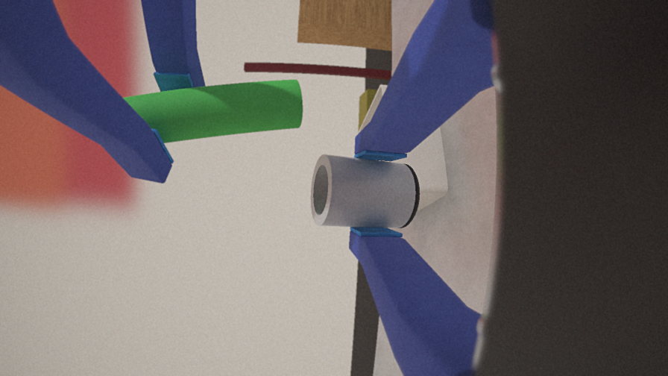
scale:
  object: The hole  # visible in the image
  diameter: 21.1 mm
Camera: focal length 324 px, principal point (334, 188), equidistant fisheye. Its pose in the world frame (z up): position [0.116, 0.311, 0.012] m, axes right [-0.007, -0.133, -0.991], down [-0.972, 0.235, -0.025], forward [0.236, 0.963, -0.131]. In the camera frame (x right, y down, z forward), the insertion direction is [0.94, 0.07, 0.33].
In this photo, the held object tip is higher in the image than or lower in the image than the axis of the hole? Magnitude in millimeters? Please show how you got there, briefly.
Tip at (296, 103), hole at (320, 189)
Gap along the axis ≈ 13.2 mm
Pushed straight in, it lands at (326, 108)
Its miss has a component of 82.4 px toward the top of the picture
Scale that way ≈ 2.38 px/mm
Offset = 82.4 / 2.38 = 34.6 mm
=> Higher, 34.6 mm
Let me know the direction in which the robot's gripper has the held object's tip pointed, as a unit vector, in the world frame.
[0.20, 0.16, -0.97]
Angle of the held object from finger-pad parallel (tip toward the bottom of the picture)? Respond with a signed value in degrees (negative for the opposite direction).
-24
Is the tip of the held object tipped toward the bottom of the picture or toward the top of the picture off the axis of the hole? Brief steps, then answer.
Tip at (296, 103)
50 mm back along its center line: (175, 115)
If it were straight, that would be at (176, 90)
The difference has a component of 25.3 px toward the bottom of the picture
At about 2.5 px/mm, that's 25.3 / 2.5 = 10.1 mm
Its back end leans asin(10.1 / 50) = 12° that way, so its tip points toward the top of the picture
=> Up
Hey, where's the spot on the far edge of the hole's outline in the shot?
(313, 186)
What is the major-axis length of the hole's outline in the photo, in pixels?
50 px
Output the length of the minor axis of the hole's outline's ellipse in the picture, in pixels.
14 px
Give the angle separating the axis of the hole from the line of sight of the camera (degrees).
73 deg
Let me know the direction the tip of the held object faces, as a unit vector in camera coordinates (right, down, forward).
[0.94, -0.13, 0.32]
